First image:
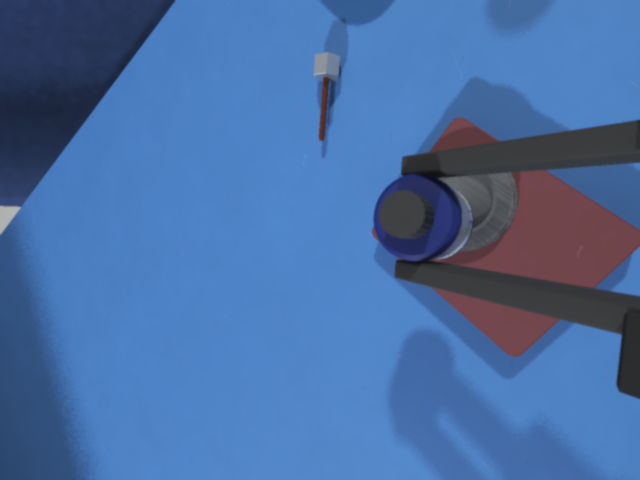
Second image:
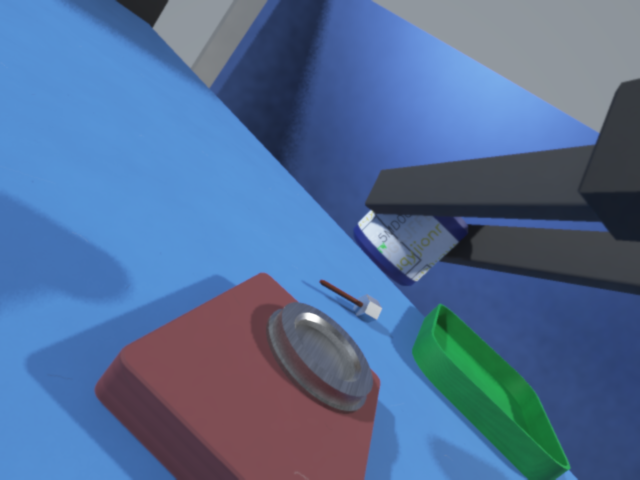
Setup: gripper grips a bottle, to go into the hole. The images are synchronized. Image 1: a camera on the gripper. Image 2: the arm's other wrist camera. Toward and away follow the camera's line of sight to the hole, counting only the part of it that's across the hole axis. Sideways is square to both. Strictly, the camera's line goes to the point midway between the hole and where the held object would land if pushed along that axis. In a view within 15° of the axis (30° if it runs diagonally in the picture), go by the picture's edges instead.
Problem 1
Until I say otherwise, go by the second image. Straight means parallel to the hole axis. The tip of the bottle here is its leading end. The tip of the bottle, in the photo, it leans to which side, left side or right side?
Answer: left
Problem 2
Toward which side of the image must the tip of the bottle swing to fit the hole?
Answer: Right
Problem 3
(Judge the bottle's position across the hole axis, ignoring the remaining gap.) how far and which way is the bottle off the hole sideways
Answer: 9.2 mm left
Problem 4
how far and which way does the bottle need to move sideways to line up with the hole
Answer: 9.2 mm right
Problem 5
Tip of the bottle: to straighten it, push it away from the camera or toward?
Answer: Away
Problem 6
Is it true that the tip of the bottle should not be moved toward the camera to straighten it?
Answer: Yes
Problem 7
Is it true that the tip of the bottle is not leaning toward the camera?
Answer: No
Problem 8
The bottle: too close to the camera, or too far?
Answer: Too close
